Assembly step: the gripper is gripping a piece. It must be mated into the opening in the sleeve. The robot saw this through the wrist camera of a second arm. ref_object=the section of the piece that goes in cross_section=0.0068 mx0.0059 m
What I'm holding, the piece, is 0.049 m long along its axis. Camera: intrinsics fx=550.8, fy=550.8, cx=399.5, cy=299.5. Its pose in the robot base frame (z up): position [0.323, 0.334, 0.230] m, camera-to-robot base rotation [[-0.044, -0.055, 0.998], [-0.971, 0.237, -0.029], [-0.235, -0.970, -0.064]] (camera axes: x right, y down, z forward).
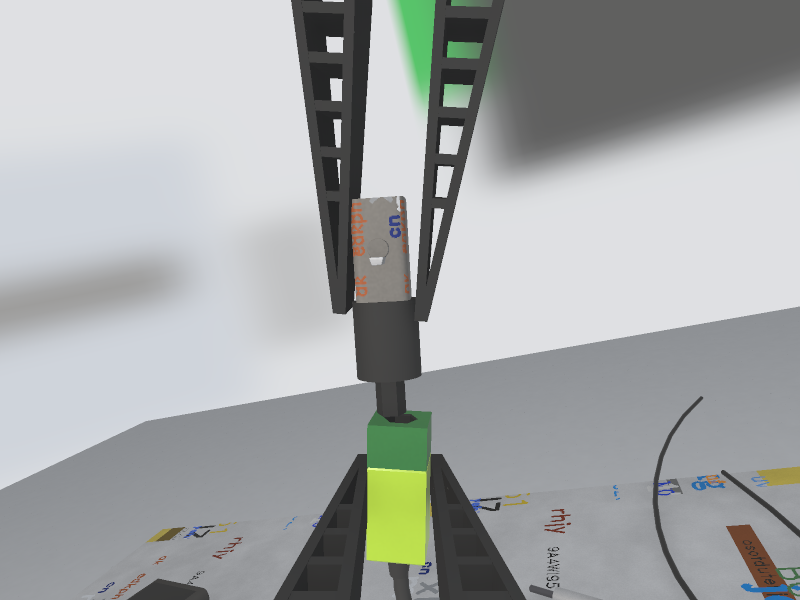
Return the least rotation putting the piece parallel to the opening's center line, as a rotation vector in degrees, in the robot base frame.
[4, -1, 0]
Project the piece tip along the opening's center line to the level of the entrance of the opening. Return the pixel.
(391,417)
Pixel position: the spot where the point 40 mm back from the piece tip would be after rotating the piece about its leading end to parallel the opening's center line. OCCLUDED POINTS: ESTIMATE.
(393,239)
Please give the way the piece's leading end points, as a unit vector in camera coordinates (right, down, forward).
[0.06, 0.99, 0.09]
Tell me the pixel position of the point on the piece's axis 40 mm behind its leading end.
(380,239)
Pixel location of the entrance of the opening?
(400,418)
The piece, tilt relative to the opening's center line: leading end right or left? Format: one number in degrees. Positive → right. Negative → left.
+4
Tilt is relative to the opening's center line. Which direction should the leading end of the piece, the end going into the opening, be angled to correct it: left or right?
left
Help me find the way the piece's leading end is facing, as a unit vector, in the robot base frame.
[0.03, 0.18, -0.98]
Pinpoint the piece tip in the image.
(391,413)
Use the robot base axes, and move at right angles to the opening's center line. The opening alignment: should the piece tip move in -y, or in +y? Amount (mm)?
-y, 2.0 mm
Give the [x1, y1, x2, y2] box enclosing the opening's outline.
[386, 413, 415, 422]
